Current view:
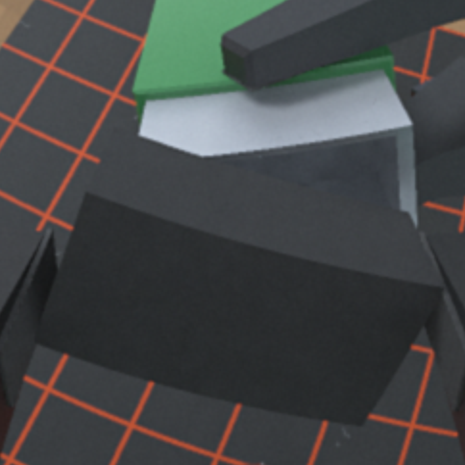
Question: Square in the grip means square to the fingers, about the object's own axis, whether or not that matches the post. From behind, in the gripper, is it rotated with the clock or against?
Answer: with
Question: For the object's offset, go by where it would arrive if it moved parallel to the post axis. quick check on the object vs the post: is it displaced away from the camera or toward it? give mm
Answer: away from the camera, 3.9 mm
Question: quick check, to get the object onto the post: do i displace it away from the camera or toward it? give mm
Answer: toward the camera, 3.9 mm
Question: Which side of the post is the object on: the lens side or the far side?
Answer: the far side
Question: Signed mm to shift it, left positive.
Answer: -7.3 mm
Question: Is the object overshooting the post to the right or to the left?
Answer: left
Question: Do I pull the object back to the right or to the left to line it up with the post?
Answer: right
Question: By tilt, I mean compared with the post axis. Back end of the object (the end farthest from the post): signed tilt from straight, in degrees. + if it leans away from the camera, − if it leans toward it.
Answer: -7°
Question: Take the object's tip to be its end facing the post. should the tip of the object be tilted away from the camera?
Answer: no
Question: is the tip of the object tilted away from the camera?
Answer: yes
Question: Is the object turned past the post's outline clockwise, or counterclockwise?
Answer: clockwise
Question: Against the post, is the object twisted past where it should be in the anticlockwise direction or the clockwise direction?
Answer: clockwise
